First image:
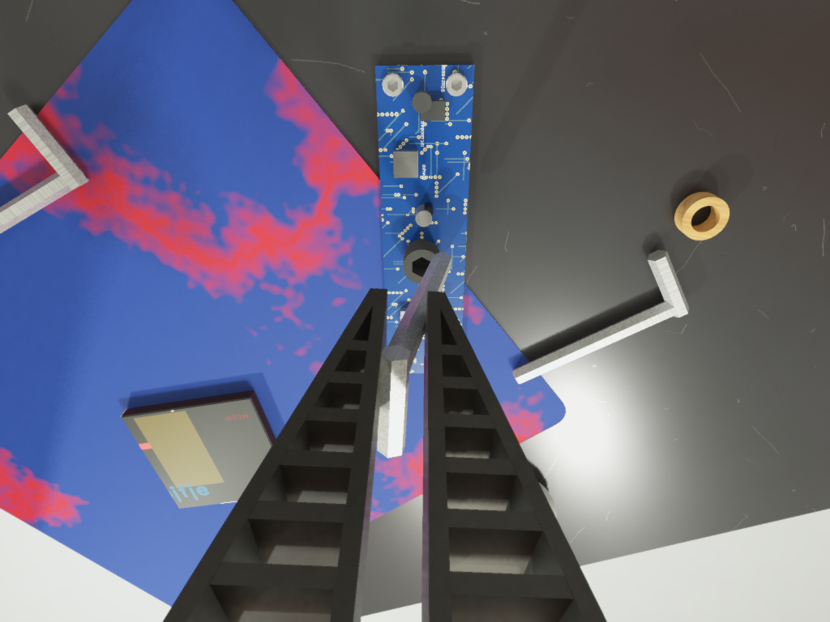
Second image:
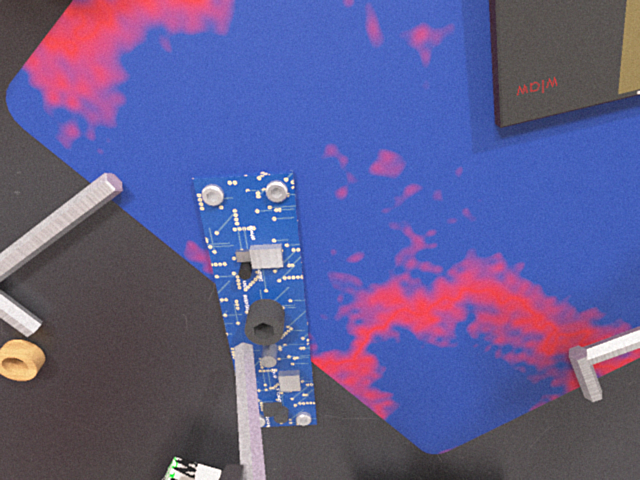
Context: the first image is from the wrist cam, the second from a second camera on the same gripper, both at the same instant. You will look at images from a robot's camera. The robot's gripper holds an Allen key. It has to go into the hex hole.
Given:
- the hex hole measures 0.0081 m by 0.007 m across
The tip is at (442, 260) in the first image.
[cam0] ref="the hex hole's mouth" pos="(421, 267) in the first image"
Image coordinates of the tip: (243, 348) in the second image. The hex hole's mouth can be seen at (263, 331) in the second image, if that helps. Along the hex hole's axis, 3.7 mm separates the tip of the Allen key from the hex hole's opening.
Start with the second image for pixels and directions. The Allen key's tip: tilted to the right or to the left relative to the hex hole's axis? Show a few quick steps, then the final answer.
Tip at (243, 348)
30 mm back along its center line: (249, 423)
If it were straight, that would be at (229, 422)
The difference has a component of 19.7 px to the right
At about 3.41 px/mm, that's 19.7 / 3.41 = 5.8 mm
Its rear end leans asin(5.8 / 30) = 11° that way, so its tip points to the left
=> left
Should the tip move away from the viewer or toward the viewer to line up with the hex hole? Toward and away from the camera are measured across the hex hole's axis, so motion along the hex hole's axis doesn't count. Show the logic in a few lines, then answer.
The second image: tip at (243, 348), hex hole at (263, 331)
The first image: tip at (442, 260), hex hole at (421, 267)
Let g be the gap along the axis, d the offset away from the second image's camera, and s the offset to the right in the second image
s ≈ -6.0 mm
In the second image it looks 6.9 mm out along the axis: 0.68 g + 0.74 d + 0.02 s = 6.9
In the first image it looks -2.6 mm out along the axis: 0.42 g - 0.88 d - 0.21 s = -2.6
Solving: g = 3.7 mm, d = 6.1 mm
=> toward
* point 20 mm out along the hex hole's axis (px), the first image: (421, 292)
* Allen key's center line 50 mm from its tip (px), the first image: (413, 326)
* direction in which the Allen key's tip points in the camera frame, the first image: [0.20, -0.44, 0.88]
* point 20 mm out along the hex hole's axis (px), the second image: (257, 374)
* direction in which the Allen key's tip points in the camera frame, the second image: [-0.20, -0.54, 0.82]
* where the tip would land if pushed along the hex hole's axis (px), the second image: (245, 341)
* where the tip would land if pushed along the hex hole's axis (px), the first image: (442, 255)
